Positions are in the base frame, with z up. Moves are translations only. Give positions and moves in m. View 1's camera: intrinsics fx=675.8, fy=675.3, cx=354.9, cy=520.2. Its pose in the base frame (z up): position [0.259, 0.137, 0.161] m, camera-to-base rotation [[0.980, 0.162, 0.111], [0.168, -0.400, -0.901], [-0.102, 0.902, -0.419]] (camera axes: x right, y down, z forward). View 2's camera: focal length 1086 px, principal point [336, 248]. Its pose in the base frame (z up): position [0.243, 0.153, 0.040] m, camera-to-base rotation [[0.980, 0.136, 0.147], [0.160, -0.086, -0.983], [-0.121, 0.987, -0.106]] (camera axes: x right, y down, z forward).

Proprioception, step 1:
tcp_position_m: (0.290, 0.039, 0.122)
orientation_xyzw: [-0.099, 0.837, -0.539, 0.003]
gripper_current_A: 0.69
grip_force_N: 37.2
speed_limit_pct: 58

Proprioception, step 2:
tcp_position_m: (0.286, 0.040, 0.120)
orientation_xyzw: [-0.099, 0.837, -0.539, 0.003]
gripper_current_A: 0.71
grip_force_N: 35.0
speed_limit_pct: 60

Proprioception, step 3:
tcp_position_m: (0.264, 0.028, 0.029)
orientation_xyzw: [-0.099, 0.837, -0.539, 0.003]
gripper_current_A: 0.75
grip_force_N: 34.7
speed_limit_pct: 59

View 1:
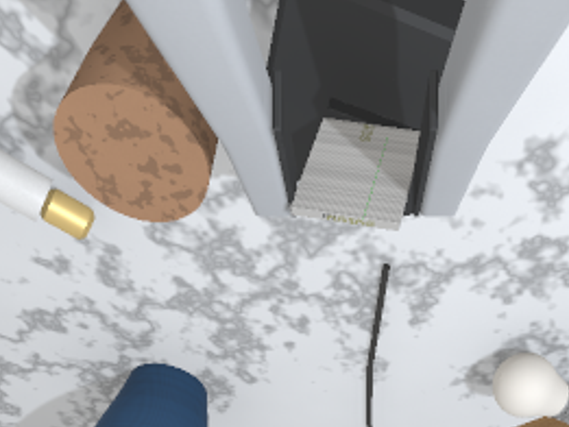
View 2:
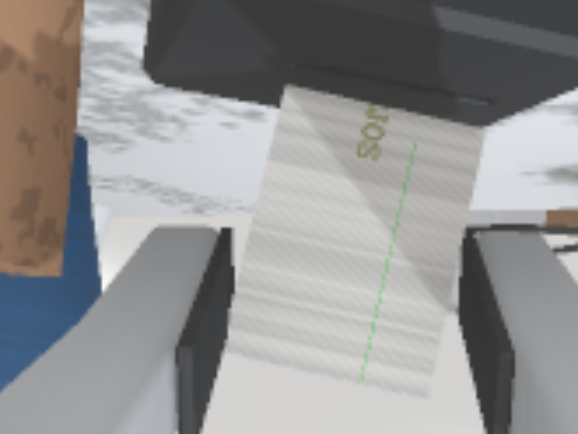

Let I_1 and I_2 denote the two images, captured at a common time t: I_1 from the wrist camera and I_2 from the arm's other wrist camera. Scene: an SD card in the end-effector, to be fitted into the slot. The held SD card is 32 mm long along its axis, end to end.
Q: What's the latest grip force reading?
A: 34.7 N
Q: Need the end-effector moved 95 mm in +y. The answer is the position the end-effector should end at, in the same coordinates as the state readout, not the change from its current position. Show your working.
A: Now at (0.264, 0.028, 0.029)
Move by (0.000, 0.095, 0.000)
x: 0.264 + 0.000 = 0.264
y: 0.028 + 0.095 = 0.123
z: 0.029 + 0.000 = 0.029
Final answer: (0.264, 0.123, 0.029)
